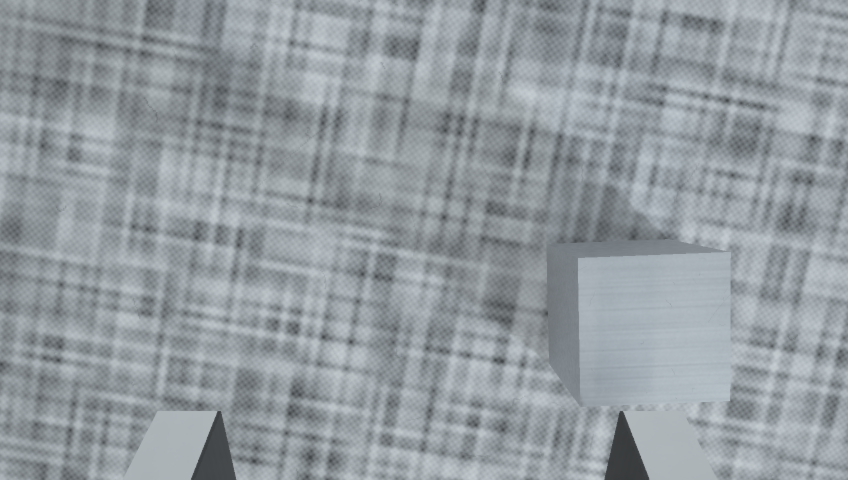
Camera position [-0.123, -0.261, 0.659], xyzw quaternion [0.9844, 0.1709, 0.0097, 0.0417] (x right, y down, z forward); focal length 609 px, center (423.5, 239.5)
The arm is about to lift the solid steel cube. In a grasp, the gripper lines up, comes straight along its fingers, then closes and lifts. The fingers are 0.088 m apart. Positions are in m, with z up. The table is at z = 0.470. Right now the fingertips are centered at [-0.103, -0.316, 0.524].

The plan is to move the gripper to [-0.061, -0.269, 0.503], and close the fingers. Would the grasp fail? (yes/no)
no
